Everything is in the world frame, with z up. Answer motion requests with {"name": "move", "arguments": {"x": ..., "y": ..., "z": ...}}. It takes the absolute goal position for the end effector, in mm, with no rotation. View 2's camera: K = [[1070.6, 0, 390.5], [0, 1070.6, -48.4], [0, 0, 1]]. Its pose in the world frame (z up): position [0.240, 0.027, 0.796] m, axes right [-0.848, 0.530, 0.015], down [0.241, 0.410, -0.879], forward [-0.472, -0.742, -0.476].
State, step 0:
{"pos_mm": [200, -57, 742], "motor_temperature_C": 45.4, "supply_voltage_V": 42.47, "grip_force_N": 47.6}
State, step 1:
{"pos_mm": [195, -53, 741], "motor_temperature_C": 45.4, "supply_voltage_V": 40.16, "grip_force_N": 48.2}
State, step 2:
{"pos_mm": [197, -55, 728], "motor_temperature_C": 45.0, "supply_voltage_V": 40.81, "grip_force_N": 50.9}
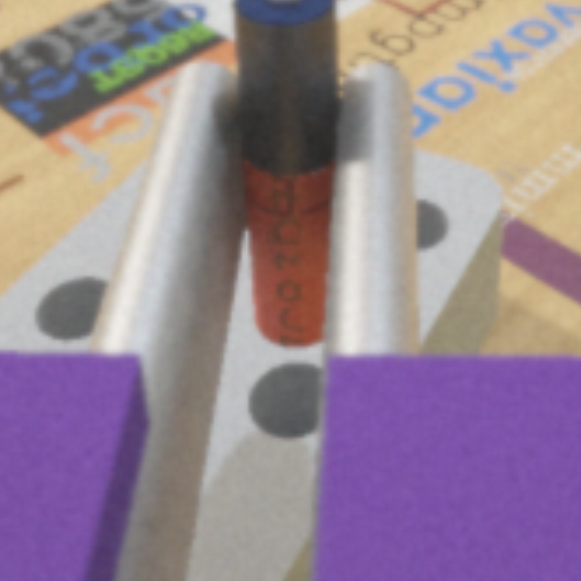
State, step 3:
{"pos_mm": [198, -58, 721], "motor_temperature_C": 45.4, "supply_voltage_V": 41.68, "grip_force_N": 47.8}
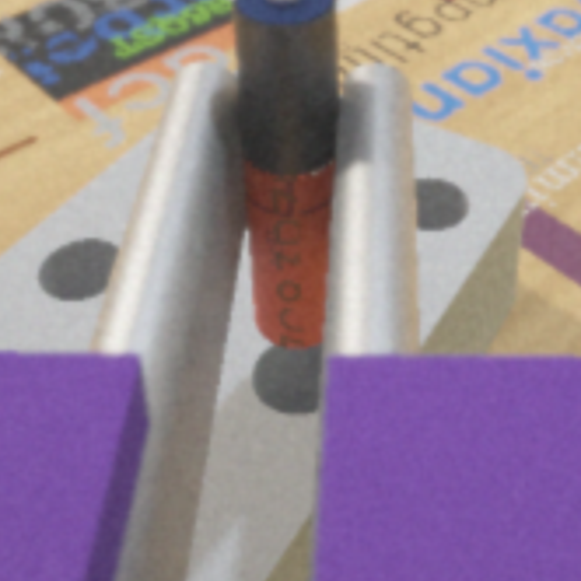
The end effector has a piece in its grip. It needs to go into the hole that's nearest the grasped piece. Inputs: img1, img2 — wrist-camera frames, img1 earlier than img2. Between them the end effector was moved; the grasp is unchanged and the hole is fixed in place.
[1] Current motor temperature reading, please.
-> 45.4 C
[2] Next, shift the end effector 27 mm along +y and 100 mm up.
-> {"name": "move", "arguments": {"x": 198, "y": -31, "z": 821}}
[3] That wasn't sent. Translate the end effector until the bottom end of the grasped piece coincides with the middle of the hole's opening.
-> {"name": "move", "arguments": {"x": 198, "y": -58, "z": 711}}
